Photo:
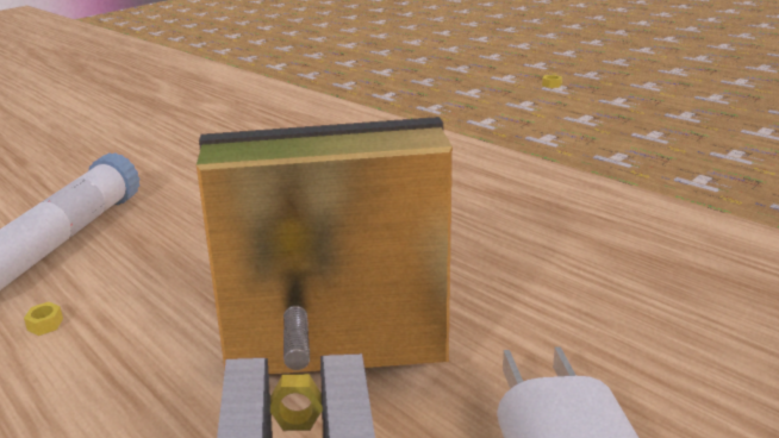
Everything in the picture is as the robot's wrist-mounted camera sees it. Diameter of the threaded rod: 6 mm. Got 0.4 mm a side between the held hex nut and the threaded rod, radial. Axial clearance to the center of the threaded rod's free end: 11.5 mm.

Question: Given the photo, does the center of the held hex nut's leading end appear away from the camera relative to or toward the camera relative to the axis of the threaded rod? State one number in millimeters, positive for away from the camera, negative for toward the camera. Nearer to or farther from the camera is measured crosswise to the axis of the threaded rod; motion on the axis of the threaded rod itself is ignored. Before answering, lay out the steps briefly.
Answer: Leading end at [296, 395], threaded rod at [296, 360]
Gap along the axis ≈ 11.5 mm
Pushed straight on, it lands at [295, 358]
Its miss has a component of 2.4 px toward the camera
Scale that way ≈ 3.59 px/mm
Offset = 2.4 / 3.59 = 0.7 mm
Answer: -0.7
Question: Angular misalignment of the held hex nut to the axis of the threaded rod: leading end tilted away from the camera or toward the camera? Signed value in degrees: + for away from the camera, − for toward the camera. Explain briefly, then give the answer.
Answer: If it were straight, the held hex nut would be seen about 43° from end-on
It's seen about 30° from end-on
Its rear end leans 43 - 30 = 13° toward the camera, so its leading end points away from the camera
Answer: 13
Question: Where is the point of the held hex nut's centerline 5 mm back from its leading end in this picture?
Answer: [295, 408]
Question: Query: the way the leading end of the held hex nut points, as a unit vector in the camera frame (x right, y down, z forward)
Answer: [0.04, -0.16, 0.99]
